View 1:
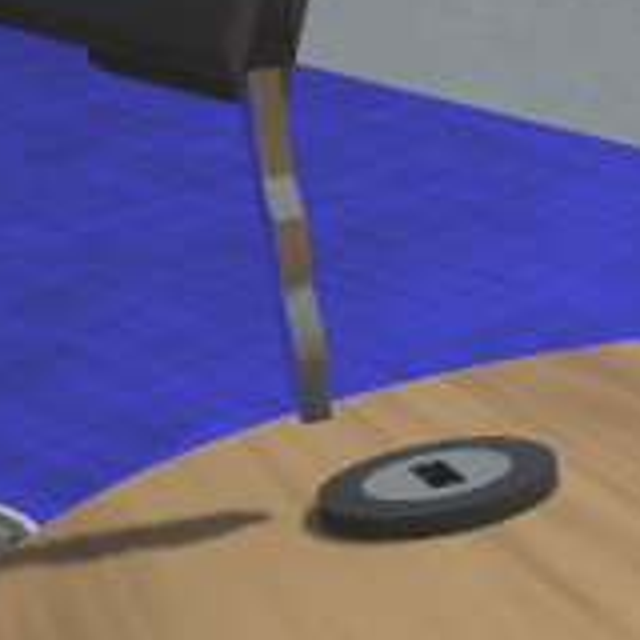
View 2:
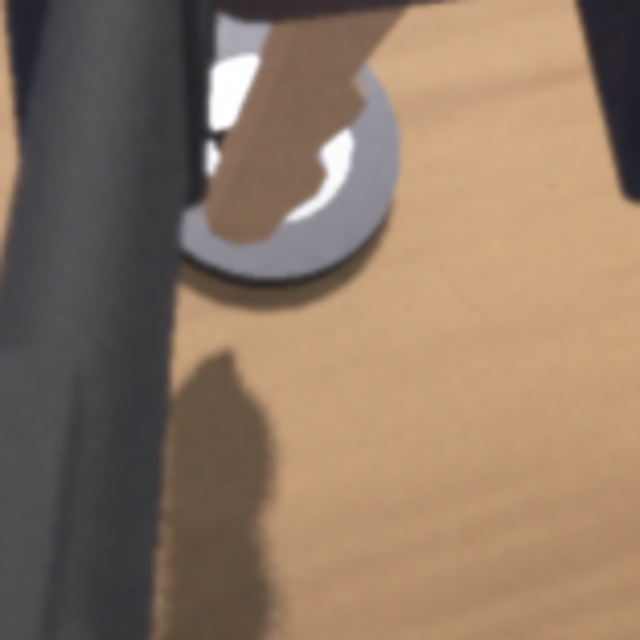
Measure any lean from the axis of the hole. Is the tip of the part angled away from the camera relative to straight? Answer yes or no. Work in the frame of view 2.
no
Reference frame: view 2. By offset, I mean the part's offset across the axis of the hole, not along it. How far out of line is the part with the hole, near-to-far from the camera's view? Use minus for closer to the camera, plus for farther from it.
-10.2 mm
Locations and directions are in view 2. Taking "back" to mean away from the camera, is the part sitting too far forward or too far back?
too far forward
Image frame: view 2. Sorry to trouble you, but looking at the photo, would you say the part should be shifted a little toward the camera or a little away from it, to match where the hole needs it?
away
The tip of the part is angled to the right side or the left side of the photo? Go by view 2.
It is angled to the left side.
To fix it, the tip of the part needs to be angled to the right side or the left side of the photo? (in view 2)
It needs to be angled to the right side.
